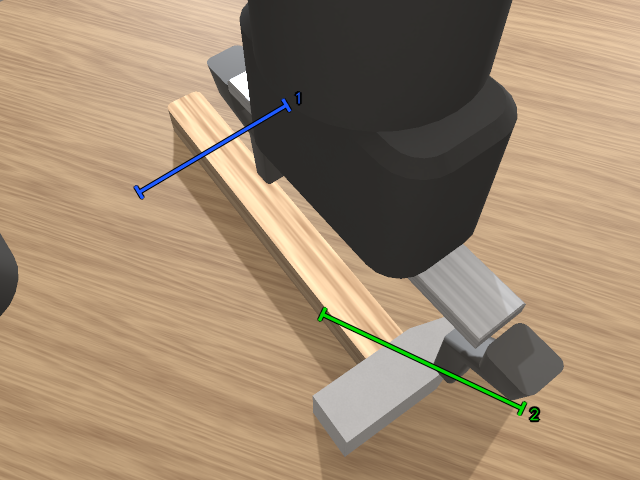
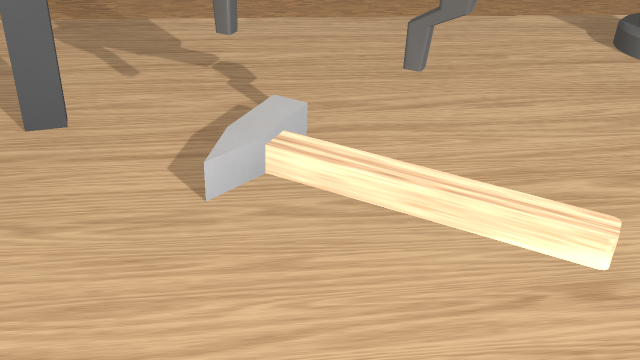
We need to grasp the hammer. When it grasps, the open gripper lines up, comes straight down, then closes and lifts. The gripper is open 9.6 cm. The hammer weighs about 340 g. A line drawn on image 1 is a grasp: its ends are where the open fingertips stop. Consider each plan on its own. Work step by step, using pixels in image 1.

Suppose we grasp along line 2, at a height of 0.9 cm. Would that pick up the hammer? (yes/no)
Open fingertips: (322, 314) and (522, 408)
Way in: a finger hits the hammer at (325, 298).
Answer: no

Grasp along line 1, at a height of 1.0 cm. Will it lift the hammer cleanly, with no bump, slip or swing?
Open fingertips: (139, 192) and (286, 105)
Way in: clear.
The fingers overlap it by 0.7 cm from their tips.
Width at the pads: 2.0 cm
Once gripped, the pads press on it head-on.
Weight: about 340 g
Center of mass: (380, 356), 14.6 cm horizontally from the middle of where it's gripped
That's more twist than the pads can resist.
Answer: No.
